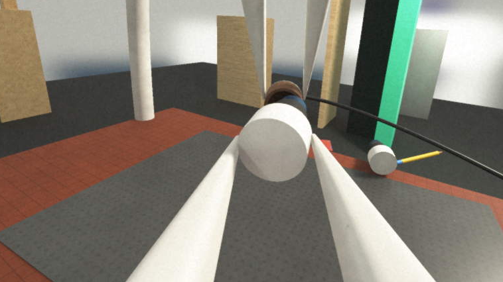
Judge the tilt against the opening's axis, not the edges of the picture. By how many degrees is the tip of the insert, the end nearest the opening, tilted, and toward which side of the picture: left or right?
10.9° to the right

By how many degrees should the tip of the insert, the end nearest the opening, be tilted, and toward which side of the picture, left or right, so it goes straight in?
10.9° to the left

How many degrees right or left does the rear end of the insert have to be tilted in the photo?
10.9° right.

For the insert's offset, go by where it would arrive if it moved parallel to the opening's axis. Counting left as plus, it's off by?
-8 mm

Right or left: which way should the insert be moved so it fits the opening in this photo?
left

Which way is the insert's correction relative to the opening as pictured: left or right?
Left
